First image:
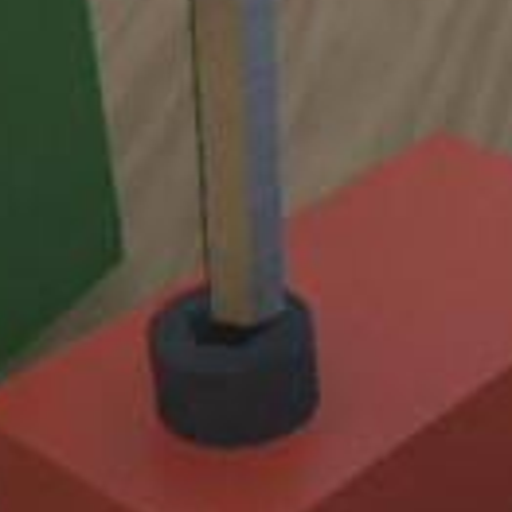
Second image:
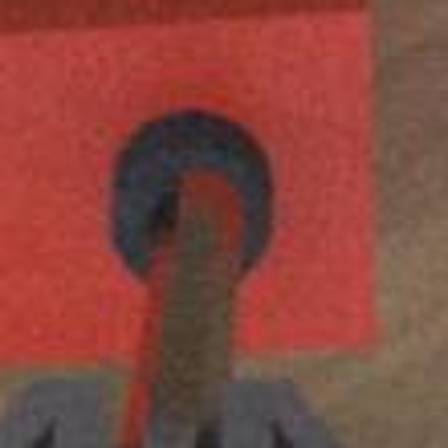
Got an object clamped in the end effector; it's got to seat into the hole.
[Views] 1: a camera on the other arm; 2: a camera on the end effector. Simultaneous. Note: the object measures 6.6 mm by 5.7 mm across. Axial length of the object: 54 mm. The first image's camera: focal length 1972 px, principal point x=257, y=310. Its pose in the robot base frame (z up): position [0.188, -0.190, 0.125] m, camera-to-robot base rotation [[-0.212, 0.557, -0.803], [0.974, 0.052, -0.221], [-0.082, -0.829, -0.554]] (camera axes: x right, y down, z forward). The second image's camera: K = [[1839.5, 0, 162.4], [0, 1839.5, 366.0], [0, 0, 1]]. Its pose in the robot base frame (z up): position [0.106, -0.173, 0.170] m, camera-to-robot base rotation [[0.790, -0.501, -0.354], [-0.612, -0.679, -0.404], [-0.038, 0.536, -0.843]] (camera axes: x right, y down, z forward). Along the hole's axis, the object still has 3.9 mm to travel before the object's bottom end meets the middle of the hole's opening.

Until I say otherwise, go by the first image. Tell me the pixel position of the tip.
x=245, y=307
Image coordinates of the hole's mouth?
x=229, y=321
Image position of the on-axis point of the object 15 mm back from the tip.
x=237, y=141
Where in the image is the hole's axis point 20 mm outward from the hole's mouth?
x=205, y=106
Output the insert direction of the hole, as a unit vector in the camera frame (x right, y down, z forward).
[0.08, 0.83, 0.55]
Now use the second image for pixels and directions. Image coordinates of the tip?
x=204, y=204
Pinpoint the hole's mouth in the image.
x=189, y=226
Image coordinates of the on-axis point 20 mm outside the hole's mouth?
x=183, y=354
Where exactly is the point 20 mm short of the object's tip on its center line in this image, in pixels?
x=188, y=327
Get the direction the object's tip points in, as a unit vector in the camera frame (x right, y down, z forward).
[0.08, -0.51, 0.86]
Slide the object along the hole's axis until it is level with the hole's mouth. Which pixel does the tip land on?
x=205, y=182
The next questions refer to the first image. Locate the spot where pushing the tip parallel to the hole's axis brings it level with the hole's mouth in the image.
x=249, y=347
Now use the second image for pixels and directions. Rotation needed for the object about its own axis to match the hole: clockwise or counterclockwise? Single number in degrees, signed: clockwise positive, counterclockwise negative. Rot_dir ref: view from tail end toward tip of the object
-4.9
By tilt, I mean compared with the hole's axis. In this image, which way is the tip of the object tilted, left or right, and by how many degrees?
Right, 2.3 degrees
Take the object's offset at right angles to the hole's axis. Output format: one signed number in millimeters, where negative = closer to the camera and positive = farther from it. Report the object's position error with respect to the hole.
-4.1
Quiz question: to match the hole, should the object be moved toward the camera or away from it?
Away from it
